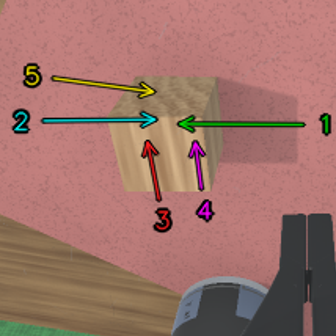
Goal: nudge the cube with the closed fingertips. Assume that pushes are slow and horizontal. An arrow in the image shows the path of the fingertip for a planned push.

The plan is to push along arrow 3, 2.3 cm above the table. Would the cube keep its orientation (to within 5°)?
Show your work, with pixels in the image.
The push goes from (158, 199) to (147, 142).
In the image, it goes mostly up.
The center of mass is at (172, 132). Projected to the push's height, it's at (170, 137).
The push's line passes left of the center of mass.
Pushing up, left of the center of mass, turns it clockwise.
Answer: No.
